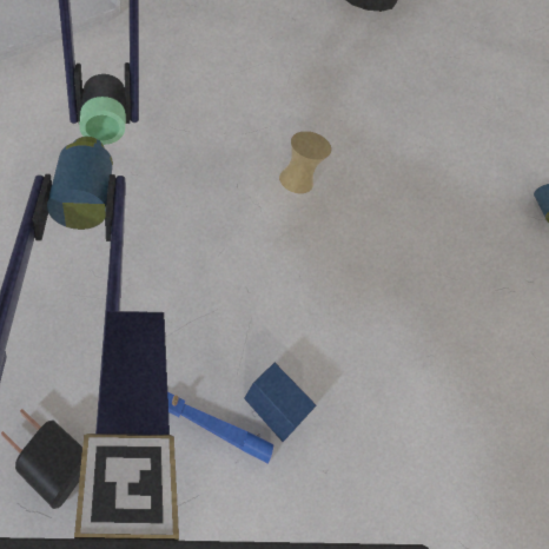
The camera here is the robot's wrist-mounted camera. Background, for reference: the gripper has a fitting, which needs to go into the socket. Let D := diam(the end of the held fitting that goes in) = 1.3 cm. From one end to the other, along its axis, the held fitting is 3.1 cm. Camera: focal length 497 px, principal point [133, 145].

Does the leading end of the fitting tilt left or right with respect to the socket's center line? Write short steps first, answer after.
Leading end at [88, 148]
30 mm back along its center line: [77, 207]
If it were straight, that would be at [83, 210]
The difference has a component of 6.4 px left
At about 2.97 px/mm, that's 6.4 / 2.97 = 2.2 mm
Its back end leans asin(2.2 / 30) = 4° that way, so its leading end points right
So: Right

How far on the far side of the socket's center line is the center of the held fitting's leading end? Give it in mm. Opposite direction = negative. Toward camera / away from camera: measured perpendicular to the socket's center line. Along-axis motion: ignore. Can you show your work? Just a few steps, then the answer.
Leading end at [88, 148], socket at [102, 128]
Gap along the axis ≈ 8.7 mm
Pushed straight in, it lands at [89, 133]
Its miss has a component of 5.9 px away from the camera
Scale that way ≈ 1.89 px/mm
Offset = 5.9 / 1.89 = 3.1 mm
So: 3.1

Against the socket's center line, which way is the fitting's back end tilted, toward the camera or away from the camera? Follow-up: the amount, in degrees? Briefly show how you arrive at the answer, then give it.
Leading end at [88, 148]
30 mm back along its center line: [77, 207]
If it were straight, that would be at [83, 210]
The difference has a component of 1.8 px toward the camera
At about 1.88 px/mm, that's 1.8 / 1.88 = 1.0 mm
Its back end leans asin(1.0 / 30) = 2° that way, so its leading end points away from the camera
So: Toward, 2°

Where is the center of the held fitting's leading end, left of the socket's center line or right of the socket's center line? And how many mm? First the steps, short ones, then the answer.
Leading end at [88, 148], socket at [102, 128]
Gap along the axis ≈ 8.7 mm
Pushed straight in, it lands at [89, 133]
Its miss has a component of 12.5 px left
Scale that way ≈ 2.55 px/mm
Offset = 12.5 / 2.55 = 4.9 mm
So: Left, 4.9 mm
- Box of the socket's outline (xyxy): [85, 115, 119, 140]
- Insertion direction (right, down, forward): [-0.01, -0.69, 0.72]
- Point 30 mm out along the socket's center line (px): [99, 185]
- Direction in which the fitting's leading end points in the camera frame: [0.05, -0.66, 0.75]
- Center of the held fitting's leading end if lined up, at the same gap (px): [101, 143]
